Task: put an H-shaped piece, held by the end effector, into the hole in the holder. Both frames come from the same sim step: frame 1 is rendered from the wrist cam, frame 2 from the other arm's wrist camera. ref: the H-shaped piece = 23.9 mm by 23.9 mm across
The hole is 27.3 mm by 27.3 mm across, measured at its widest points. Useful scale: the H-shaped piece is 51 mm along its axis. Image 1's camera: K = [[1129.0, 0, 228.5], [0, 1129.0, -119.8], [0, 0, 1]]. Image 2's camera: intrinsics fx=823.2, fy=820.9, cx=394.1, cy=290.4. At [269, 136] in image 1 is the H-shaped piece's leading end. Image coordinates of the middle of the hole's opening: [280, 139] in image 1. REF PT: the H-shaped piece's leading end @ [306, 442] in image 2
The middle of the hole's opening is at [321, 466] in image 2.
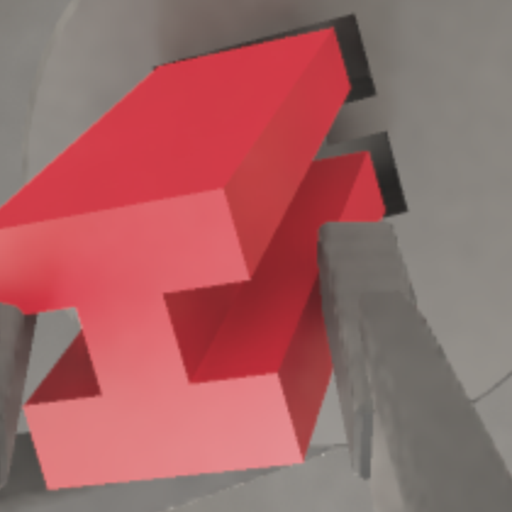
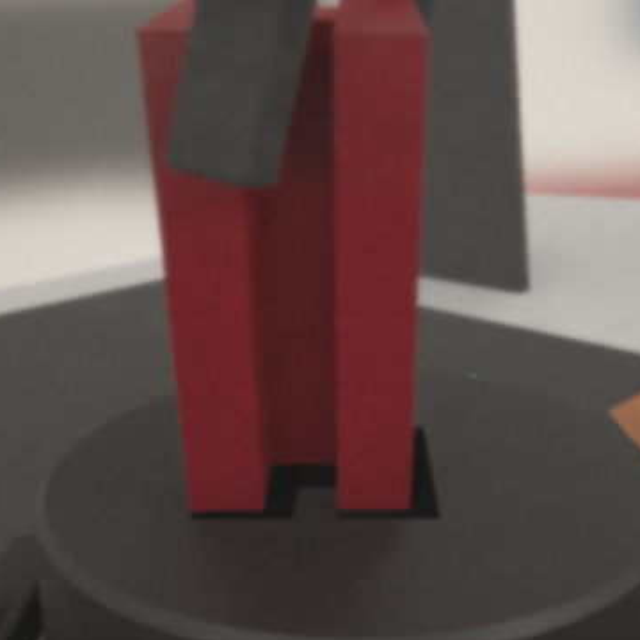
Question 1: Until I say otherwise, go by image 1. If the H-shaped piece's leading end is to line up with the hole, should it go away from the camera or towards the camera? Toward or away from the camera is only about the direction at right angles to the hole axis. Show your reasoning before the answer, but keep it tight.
Image 1: tip at [269, 136], hole at [280, 139]
Image 2: tip at [306, 442], hole at [321, 466]
Let g be the gap along the axis, d the offset away from image 1's camera, and s the offset to the right in image 1
s ≈ -1.4 mm
In image 1 it looks -0.4 mm out along the axis: 0.3 g + 0.96 d + 0.02 s = -0.4
In image 2 it looks 2.9 mm out along the axis: 0.91 g - 0.11 d + 0.39 s = 2.9
Solving: g = 3.6 mm, d = -1.5 mm
Answer: Away
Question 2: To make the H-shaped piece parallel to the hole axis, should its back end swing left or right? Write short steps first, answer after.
Tip at [269, 136]
50 mm back along its center line: [134, 342]
If it were straight, that would be at [273, 317]
The difference has a component of 141.5 px left
At about 11.84 px/mm, that's 141.5 / 11.84 = 12.0 mm
Its back end leans asin(12.0 / 50) = 14° that way, so its tip points right
Answer: Right
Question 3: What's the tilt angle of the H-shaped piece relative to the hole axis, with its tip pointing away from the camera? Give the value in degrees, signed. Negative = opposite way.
-3
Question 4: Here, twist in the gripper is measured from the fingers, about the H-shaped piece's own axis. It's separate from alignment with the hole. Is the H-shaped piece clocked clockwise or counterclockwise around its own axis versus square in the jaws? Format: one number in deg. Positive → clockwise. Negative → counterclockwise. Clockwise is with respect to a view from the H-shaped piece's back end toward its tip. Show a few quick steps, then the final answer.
Across its tip, its midline runs from [243, 47] to [294, 225]
Square in the fingers, that would run from [270, 45] to [268, 225]
So it's rolled about 17° counterclockwise
Answer: -17
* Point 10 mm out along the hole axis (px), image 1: [282, 164]
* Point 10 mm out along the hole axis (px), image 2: [321, 390]
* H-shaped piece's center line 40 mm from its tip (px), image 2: [297, 120]
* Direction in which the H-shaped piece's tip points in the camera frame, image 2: [-0.02, 0.90, 0.44]
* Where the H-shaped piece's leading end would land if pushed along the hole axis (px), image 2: [306, 470]
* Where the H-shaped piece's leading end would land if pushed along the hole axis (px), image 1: [269, 128]
